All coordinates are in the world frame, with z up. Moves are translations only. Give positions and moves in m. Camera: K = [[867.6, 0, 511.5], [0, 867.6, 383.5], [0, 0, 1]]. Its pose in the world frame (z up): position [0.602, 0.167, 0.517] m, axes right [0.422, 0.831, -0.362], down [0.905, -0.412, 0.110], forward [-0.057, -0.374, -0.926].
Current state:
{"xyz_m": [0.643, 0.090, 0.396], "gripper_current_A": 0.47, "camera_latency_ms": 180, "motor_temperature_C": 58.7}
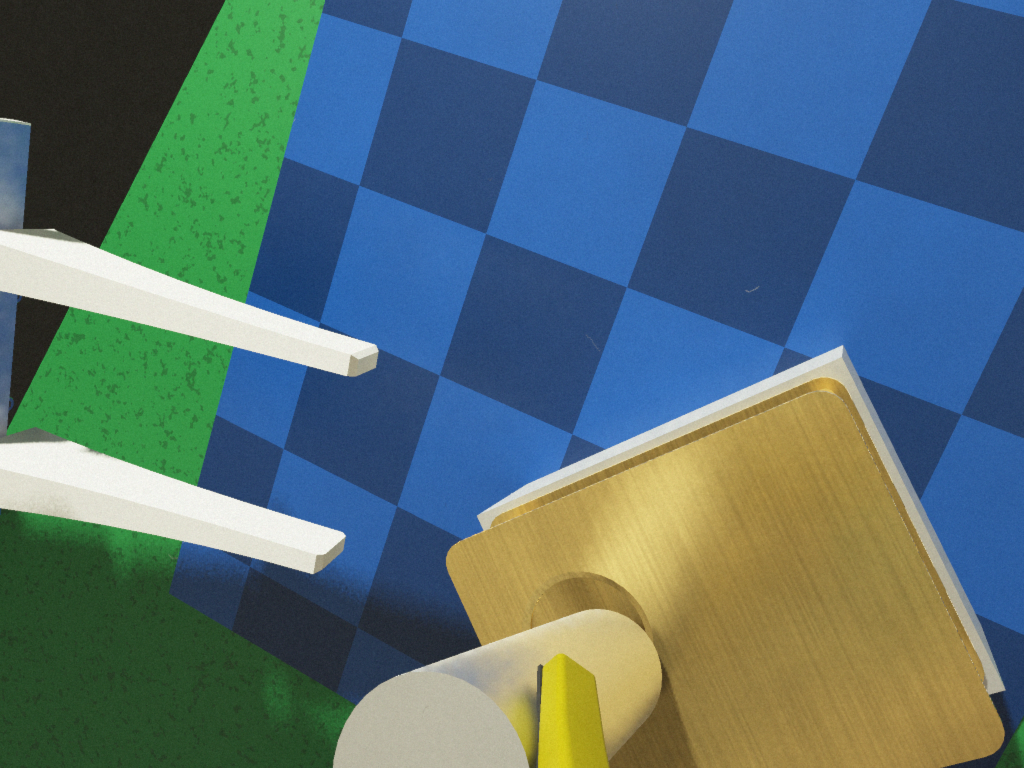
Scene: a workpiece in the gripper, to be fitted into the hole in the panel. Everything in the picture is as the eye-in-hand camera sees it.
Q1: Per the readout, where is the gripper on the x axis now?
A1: 0.643

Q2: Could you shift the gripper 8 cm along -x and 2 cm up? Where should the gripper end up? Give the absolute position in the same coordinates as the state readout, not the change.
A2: [0.563, 0.090, 0.416]
